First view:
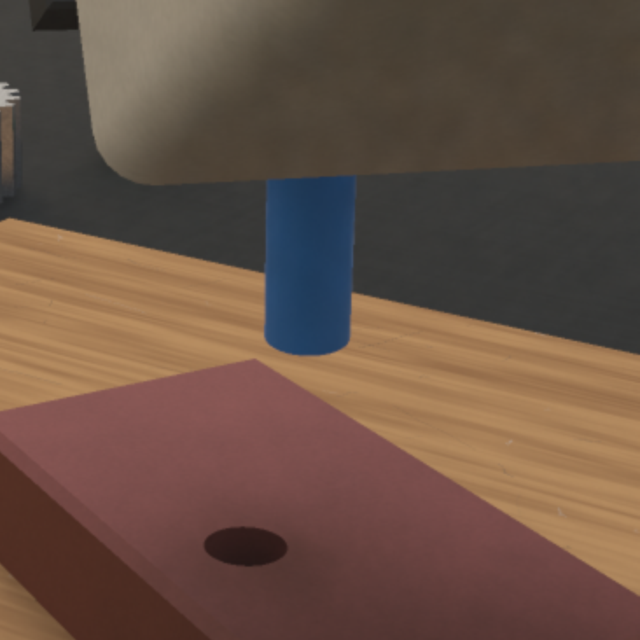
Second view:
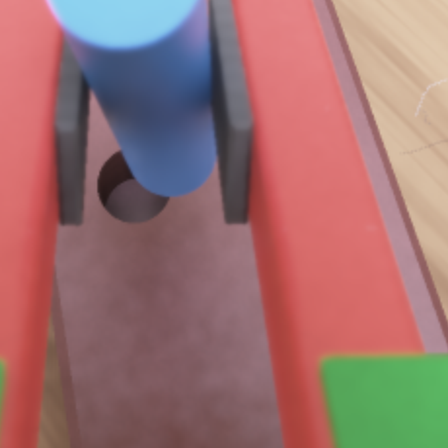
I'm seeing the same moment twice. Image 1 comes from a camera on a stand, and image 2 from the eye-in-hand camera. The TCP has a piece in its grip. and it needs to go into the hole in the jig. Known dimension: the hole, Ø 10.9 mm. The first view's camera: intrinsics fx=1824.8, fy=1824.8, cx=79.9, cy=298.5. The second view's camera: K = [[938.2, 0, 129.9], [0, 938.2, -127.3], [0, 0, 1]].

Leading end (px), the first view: [307, 336]
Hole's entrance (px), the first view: [245, 546]
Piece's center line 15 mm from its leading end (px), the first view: [310, 224]
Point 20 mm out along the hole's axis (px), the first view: [249, 405]
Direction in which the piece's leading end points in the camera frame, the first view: [0.03, 0.90, 0.44]
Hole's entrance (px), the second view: [134, 184]
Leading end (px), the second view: [171, 149]
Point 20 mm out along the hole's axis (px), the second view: [128, 140]
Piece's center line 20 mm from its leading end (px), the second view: [159, 105]
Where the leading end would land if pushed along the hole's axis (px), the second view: [173, 215]
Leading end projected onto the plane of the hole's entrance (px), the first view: [298, 556]
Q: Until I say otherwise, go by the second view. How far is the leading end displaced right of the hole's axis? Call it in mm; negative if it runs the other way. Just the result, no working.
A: +6
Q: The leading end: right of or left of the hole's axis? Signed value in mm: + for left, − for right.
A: -6
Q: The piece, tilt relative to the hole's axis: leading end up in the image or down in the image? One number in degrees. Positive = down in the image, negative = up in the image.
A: -5
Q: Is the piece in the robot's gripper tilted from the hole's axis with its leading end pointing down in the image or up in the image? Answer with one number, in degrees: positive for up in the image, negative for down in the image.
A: +5
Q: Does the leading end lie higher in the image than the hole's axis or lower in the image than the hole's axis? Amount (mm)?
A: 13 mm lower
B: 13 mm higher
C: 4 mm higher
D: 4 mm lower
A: D
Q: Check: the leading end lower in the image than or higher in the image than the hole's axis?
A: Lower
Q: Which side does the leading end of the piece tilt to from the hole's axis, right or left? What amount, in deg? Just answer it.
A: Right, 3°
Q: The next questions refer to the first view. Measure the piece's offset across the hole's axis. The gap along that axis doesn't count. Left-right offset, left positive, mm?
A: -7 mm
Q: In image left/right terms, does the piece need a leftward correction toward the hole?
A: Yes
